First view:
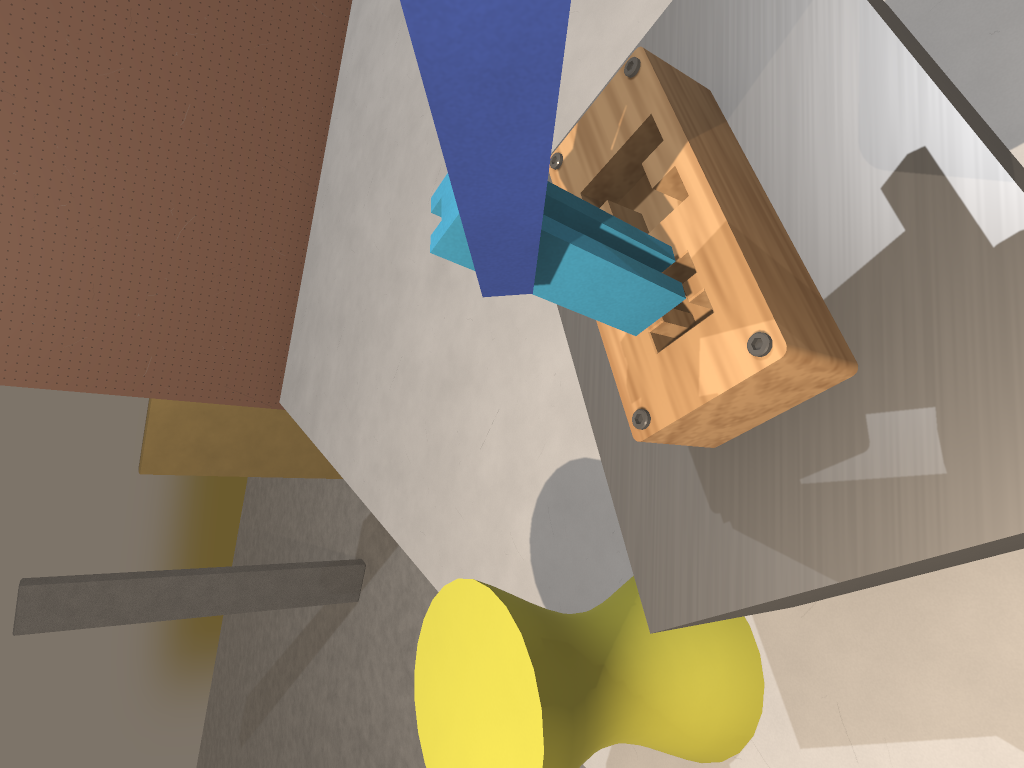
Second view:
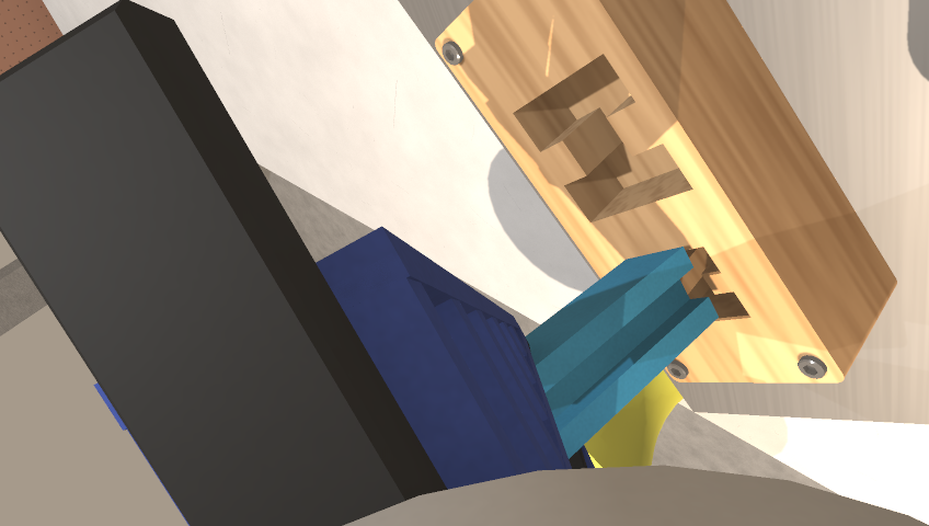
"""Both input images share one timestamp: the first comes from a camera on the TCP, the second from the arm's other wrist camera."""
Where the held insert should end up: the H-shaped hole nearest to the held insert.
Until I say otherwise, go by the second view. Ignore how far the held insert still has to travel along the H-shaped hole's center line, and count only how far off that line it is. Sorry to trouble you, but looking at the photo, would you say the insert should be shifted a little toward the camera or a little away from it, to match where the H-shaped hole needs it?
away
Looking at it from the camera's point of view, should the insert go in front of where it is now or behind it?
behind
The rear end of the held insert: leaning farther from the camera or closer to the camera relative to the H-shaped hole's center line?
closer
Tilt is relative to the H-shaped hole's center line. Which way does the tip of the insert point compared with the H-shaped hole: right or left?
Right
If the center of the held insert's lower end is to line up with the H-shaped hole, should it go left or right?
right
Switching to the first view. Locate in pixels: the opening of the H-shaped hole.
(671, 302)
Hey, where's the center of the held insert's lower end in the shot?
(653, 291)
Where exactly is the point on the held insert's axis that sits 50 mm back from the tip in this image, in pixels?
(505, 223)
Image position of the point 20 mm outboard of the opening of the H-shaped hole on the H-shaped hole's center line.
(621, 288)
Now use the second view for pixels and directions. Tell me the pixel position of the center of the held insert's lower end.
(670, 286)
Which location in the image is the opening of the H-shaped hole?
(691, 287)
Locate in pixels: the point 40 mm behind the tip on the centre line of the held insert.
(562, 378)
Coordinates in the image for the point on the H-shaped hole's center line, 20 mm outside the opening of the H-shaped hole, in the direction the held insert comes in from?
(649, 341)
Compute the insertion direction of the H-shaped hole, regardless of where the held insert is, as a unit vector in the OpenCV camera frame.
[0.65, -0.60, 0.46]
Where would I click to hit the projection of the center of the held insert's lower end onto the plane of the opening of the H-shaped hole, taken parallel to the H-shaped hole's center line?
(678, 276)
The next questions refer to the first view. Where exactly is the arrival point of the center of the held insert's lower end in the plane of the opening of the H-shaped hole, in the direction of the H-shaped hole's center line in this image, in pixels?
(663, 294)
